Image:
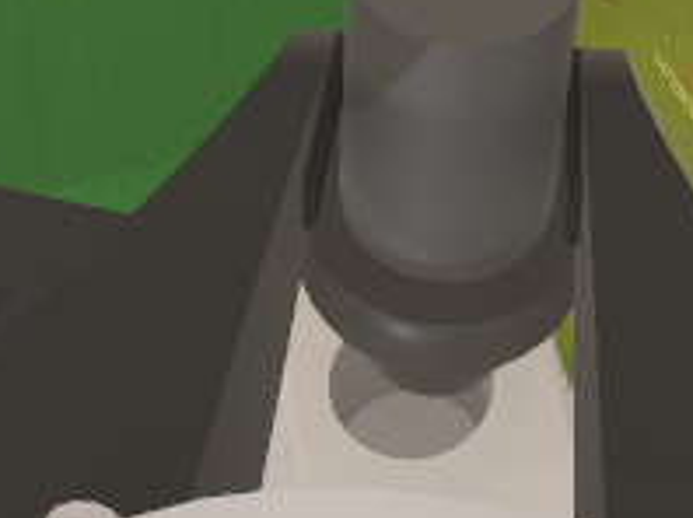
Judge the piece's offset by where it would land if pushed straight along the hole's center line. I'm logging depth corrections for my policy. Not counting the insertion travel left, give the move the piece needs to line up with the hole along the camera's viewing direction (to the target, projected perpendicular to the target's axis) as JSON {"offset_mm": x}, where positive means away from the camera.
{"offset_mm": -4}

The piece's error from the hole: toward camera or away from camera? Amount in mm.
Away from camera, 4 mm.

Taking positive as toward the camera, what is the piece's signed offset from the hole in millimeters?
-4 mm

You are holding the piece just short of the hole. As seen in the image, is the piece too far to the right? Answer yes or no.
Yes

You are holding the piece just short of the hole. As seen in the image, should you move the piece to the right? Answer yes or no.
No

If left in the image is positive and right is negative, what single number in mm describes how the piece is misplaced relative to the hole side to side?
-3 mm

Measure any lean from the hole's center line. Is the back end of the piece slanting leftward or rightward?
It slants rightward.

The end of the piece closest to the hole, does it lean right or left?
It leans left.

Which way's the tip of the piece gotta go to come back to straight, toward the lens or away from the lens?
Toward

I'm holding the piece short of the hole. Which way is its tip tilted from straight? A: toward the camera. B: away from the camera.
B
